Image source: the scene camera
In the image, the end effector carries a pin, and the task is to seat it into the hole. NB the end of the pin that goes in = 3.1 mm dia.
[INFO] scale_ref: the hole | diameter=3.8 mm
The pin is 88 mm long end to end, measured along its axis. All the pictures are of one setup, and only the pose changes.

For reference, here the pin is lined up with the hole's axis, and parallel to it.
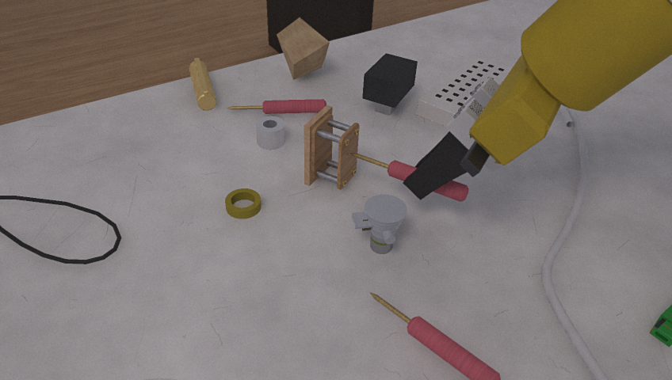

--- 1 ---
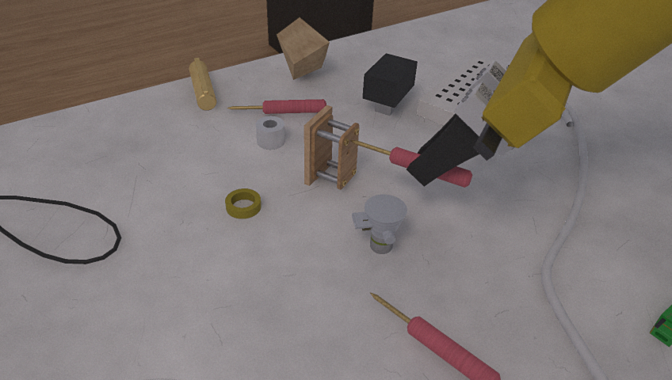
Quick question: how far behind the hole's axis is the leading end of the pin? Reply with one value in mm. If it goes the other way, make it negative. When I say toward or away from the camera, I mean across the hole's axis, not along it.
-6.5

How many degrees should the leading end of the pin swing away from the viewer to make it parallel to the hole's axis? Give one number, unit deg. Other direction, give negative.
3

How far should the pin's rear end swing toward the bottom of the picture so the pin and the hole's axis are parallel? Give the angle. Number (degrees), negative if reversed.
1

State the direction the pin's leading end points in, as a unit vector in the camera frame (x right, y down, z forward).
[-0.89, -0.33, 0.31]

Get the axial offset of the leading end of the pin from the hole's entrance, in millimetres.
1.0 mm

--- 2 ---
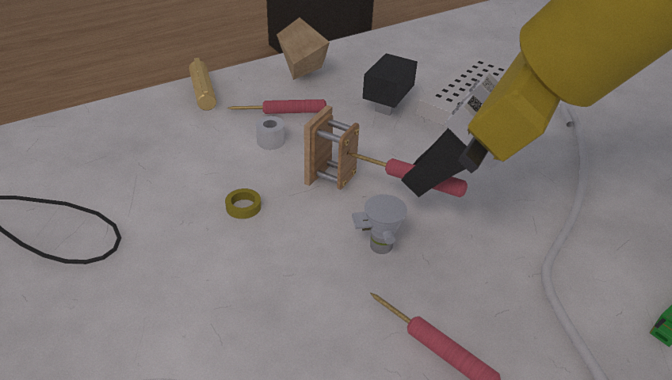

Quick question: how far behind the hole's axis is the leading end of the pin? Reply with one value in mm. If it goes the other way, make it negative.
-1.7

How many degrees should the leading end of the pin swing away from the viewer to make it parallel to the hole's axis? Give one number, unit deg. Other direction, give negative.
-2

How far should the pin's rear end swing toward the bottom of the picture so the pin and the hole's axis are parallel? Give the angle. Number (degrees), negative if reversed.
2

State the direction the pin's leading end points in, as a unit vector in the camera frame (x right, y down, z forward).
[-0.87, -0.30, 0.39]

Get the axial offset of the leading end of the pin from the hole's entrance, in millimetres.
0.4 mm

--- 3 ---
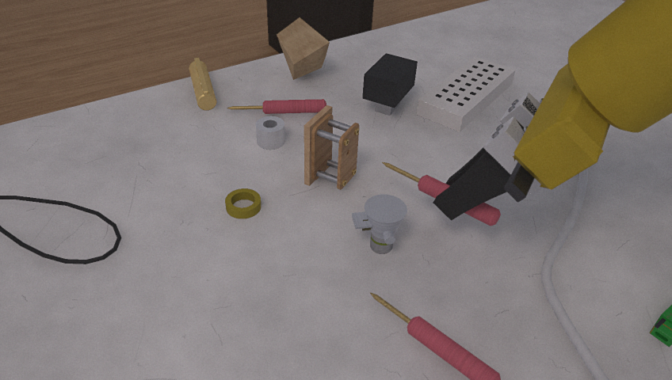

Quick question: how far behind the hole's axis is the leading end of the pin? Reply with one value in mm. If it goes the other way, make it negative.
-2.9

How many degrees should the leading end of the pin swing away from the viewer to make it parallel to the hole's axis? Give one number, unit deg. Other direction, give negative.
-5

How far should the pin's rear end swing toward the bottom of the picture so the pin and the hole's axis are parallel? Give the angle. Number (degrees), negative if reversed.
-6

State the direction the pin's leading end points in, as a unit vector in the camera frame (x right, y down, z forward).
[-0.80, -0.43, 0.42]

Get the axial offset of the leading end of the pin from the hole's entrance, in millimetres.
27.3 mm

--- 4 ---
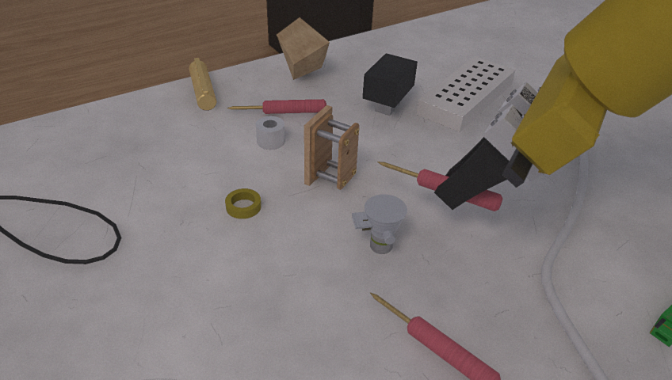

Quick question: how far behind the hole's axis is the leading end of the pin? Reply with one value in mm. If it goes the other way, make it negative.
-4.0

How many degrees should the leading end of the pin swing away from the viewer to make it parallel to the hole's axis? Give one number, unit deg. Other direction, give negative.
-1

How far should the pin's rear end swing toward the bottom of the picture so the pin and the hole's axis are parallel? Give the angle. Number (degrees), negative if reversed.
1

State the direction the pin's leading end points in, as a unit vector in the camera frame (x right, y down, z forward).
[-0.87, -0.33, 0.37]

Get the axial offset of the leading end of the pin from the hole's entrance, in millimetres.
24.4 mm

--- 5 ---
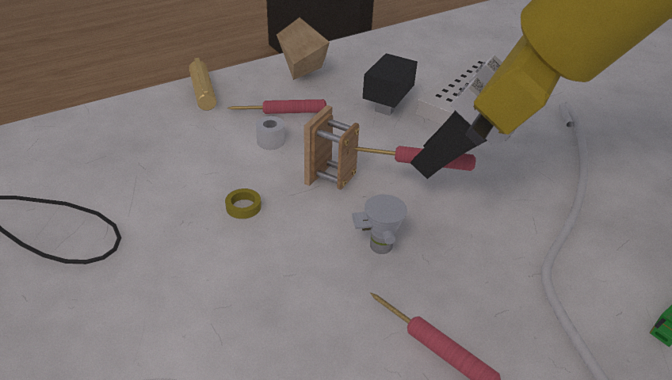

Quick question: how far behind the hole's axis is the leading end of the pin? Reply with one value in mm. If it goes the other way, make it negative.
3.9

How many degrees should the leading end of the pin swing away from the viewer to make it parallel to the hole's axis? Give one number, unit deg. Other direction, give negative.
15

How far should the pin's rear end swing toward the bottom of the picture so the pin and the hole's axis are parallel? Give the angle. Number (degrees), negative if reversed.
12

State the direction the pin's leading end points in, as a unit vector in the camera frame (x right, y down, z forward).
[-0.98, -0.13, 0.13]

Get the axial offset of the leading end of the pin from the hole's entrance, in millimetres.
0.2 mm

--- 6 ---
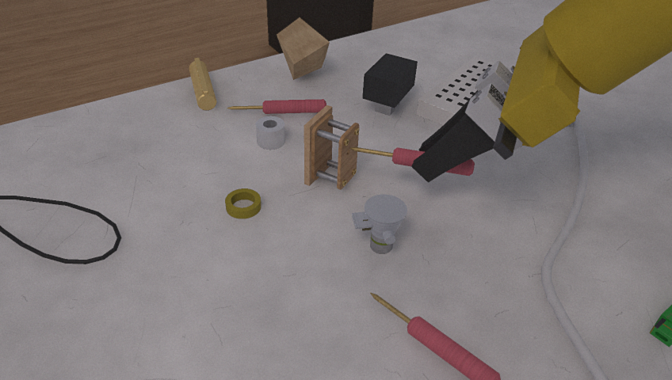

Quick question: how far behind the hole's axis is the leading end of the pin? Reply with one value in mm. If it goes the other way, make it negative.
-2.6

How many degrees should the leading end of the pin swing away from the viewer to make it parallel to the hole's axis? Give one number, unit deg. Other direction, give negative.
14

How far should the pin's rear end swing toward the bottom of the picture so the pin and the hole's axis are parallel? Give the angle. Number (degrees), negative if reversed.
10

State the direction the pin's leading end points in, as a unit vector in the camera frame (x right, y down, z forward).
[-0.98, -0.17, 0.14]

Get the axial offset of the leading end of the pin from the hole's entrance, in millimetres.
0.7 mm

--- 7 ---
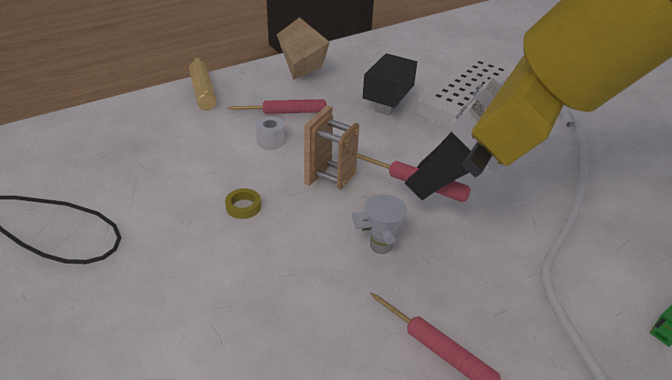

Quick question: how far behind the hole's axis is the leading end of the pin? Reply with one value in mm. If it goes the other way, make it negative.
0.0

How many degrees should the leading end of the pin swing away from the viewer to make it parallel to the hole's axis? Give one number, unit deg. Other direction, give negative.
0

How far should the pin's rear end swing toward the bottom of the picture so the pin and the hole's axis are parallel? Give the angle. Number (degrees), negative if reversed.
0

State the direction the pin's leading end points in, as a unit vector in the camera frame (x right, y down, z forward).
[-0.87, -0.34, 0.36]

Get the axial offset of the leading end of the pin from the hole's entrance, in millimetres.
2.7 mm
